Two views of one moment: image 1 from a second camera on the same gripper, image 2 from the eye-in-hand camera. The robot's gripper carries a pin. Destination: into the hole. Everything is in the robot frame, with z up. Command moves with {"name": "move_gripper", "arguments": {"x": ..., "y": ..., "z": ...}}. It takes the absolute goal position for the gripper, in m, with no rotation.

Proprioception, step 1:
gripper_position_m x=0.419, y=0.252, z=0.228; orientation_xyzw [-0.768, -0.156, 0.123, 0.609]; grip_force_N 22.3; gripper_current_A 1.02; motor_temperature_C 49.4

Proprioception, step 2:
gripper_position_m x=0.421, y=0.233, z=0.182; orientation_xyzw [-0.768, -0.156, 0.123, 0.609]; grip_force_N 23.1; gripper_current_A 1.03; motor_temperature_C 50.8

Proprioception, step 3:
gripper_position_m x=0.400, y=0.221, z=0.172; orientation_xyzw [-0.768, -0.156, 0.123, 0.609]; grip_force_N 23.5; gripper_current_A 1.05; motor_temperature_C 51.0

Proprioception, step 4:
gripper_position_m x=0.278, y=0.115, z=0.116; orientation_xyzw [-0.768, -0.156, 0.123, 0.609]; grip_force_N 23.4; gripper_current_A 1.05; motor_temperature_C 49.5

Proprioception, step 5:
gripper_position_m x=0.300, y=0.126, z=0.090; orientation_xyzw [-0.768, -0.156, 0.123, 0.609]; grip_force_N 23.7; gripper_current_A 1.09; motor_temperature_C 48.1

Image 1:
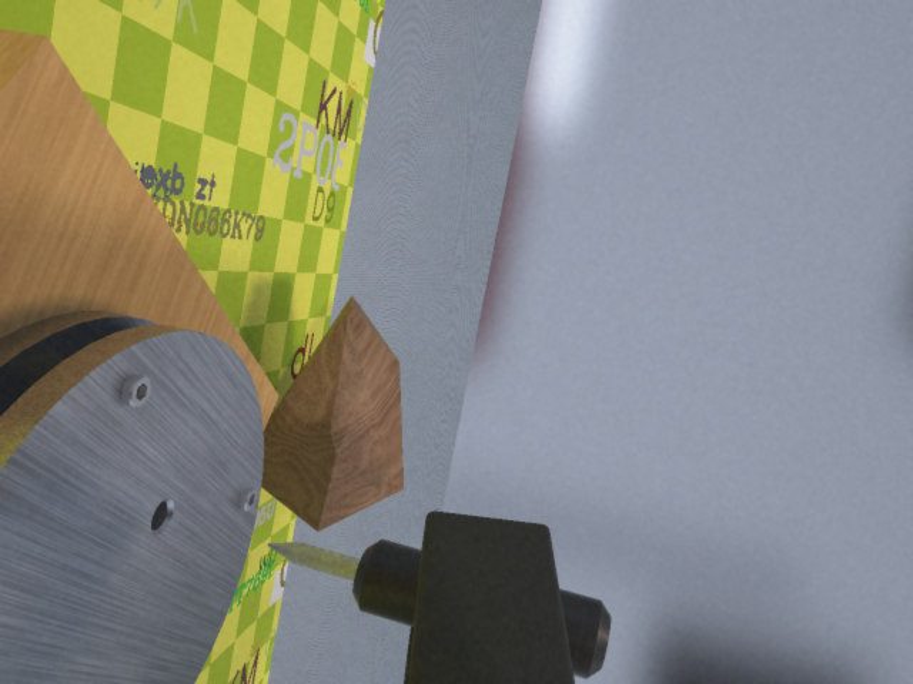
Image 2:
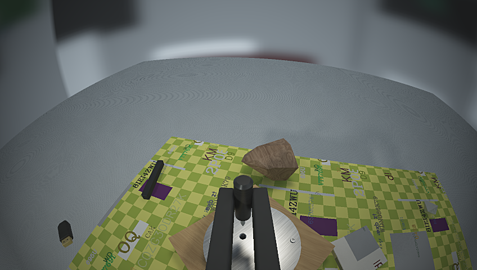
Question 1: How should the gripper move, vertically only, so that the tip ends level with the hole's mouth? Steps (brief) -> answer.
Now at x=0.300, y=0.126, z=0.090
Move by x=0.000, y=0.000, z=-0.021
x: 0.300 + 0.000 = 0.300
y: 0.126 + 0.000 = 0.126
z: 0.090 - 0.021 = 0.069
Final answer: {"name": "move_gripper", "arguments": {"x": 0.300, "y": 0.126, "z": 0.069}}
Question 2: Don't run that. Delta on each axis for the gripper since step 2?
x=-0.121, y=-0.107, z=-0.092
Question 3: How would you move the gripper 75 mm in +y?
{"name": "move_gripper", "arguments": {"x": 0.300, "y": 0.201, "z": 0.090}}
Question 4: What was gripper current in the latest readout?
1.09 A
